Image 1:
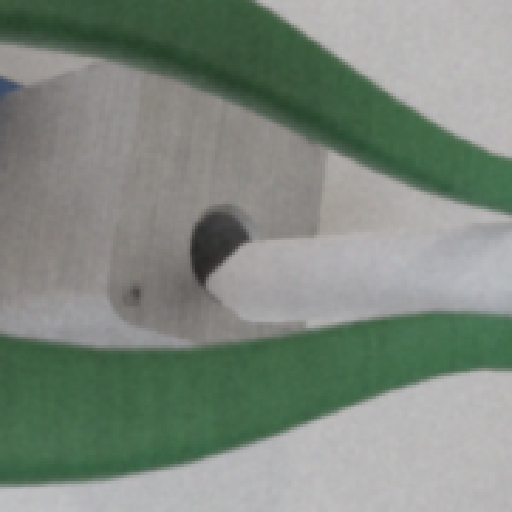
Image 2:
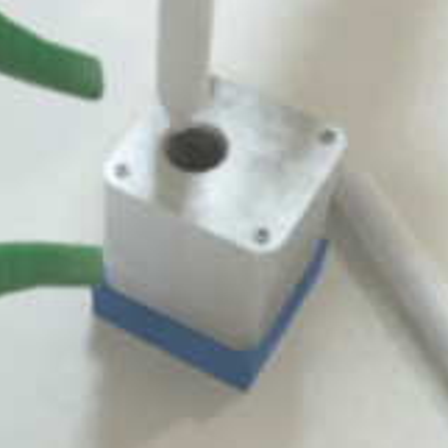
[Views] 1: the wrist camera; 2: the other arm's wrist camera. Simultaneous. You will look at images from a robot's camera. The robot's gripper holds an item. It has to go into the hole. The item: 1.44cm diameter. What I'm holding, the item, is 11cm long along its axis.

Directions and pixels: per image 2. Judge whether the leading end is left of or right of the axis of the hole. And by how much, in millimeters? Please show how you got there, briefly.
Leading end at (179, 127), hole at (194, 146)
Gap along the axis ≈ 1.0 mm
Pushed straight in, it lands at (179, 129)
Its miss has a component of 17.1 px left
Scale that way ≈ 3.57 px/mm
Offset = 17.1 / 3.57 = 4.8 mm
=> left, 4.8 mm
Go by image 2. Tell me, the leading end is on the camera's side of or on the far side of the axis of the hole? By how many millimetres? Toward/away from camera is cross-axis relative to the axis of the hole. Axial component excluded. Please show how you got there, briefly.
Image 2: leading end at (179, 127), hole at (194, 146)
Image 1: leading end at (214, 284), hole at (227, 254)
Let g be the gap along the axis, d the offset away from image 2's camera, and s the offset to the right in image 2
s ≈ -4.8 mm
In image 2 it looks 5.0 mm out along the axis: 0.66 g + 0.75 d + 0.01 s = 5.0
In image 1 it looks -3.1 mm out along the axis: 0.68 g - 0.73 d - 0.07 s = -3.1
Solving: g = 1.1 mm, d = 5.7 mm
=> far side, 5.7 mm
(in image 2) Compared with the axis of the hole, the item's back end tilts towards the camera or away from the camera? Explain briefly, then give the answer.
If it were straight, the item would be seen about 42° from end-on
It's seen about 49° from end-on
Its back end leans 49 - 42 = 7° away from the camera, so its leading end points towards the camera
=> away
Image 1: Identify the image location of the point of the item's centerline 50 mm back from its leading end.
(398, 275)
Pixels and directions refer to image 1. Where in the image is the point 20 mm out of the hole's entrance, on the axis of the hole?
(302, 244)
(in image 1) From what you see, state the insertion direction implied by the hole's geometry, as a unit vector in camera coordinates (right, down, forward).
[-0.83, 0.00, 0.56]
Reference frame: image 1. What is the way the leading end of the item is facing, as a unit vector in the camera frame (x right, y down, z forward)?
[-0.76, -0.05, 0.65]
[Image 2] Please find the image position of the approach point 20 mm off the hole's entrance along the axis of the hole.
(199, 95)
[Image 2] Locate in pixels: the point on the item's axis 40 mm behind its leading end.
(186, 6)
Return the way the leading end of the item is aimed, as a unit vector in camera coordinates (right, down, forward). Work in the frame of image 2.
[0.03, 0.64, 0.76]
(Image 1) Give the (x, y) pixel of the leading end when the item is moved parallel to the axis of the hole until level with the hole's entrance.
(210, 284)
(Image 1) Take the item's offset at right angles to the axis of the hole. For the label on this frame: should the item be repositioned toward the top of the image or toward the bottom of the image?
Top
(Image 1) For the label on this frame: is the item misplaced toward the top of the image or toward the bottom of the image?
Bottom
